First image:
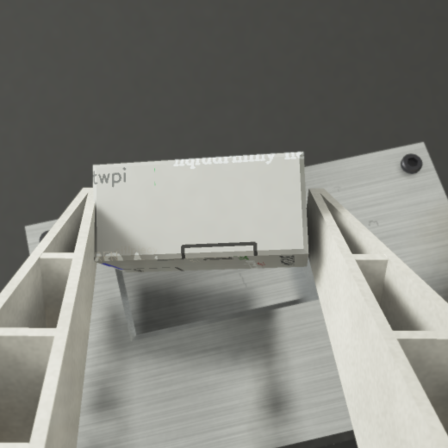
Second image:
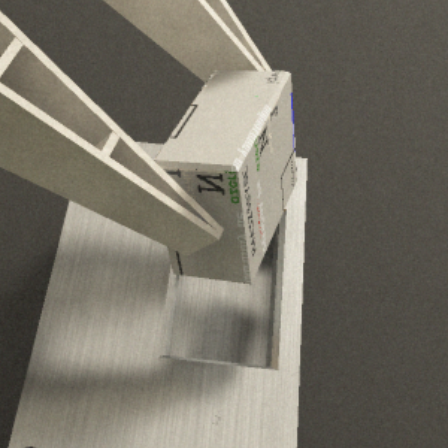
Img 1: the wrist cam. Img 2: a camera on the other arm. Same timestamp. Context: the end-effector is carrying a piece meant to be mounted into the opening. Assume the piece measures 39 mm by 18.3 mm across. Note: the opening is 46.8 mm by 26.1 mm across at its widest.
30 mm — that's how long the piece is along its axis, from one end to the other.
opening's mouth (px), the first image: (218,261)
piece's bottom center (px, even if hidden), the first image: (214,228)
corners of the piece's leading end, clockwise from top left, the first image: (130,195), (298,186), (302,263), (132,269)
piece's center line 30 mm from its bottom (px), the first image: (196,207)
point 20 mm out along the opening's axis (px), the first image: (225,230)
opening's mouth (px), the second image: (226,278)
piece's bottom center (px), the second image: (238,227)
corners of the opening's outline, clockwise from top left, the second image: (186,203), (280,213), (271,363), (164,352)
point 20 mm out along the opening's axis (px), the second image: (232,230)
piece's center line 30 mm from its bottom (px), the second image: (224,113)
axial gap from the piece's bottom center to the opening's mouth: 18.6 mm
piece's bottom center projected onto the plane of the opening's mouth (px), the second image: (232,272)
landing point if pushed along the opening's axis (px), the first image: (208,257)

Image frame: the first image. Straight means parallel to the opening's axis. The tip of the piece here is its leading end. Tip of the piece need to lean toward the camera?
Yes

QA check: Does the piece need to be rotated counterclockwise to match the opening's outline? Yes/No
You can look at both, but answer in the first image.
Yes

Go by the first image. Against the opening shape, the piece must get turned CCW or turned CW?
CCW

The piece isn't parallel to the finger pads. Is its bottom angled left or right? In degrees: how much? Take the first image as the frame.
right, 10°

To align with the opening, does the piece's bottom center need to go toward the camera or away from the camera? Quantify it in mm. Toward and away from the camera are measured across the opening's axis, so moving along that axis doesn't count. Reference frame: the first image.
toward, 0.5 mm

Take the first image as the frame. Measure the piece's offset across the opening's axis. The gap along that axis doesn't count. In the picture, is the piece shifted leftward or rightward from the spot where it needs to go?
It's shifted leftward.

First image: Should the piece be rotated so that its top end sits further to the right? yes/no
yes

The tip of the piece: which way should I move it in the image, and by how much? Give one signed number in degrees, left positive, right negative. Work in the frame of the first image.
7°

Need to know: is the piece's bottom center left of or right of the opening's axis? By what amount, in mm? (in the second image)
right, 1.4 mm
